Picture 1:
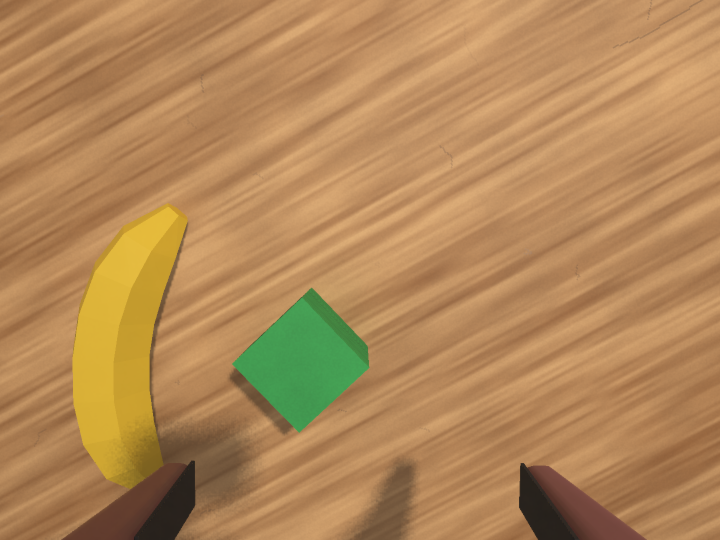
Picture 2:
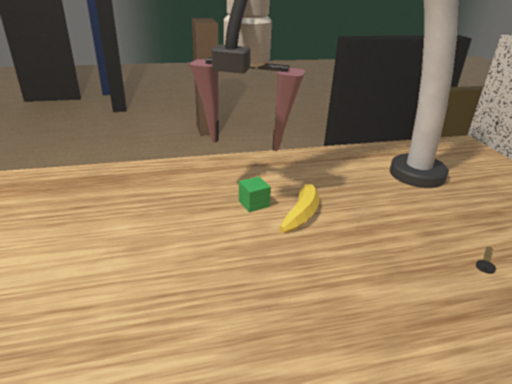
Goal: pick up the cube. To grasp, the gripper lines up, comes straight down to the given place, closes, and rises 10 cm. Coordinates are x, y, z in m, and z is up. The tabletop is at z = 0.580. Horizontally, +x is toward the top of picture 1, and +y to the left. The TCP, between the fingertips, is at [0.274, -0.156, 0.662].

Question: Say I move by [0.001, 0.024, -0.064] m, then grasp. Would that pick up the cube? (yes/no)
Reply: no

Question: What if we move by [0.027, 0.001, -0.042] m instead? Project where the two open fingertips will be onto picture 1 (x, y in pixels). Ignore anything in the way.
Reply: [234, 337] and [476, 339]

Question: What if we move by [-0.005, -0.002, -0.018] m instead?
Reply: [223, 466] and [503, 467]

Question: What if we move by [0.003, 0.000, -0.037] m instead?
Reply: [234, 413] and [481, 415]

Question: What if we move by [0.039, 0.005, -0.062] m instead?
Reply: [236, 293] and [451, 295]

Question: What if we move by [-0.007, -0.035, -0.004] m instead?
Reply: [339, 502] and [651, 504]
